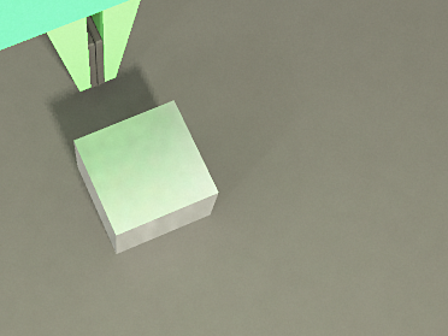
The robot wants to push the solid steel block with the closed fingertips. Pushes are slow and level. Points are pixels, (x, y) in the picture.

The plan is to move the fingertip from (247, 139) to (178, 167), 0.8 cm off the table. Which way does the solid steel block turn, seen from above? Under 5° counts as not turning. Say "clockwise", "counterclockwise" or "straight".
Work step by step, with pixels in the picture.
In the picture, it goes mostly left.
The center of mass is at (144, 179).
The push's line passes through the center of mass.
Pushing left, through the center of mass, slides it with almost no turn.
Answer: straight
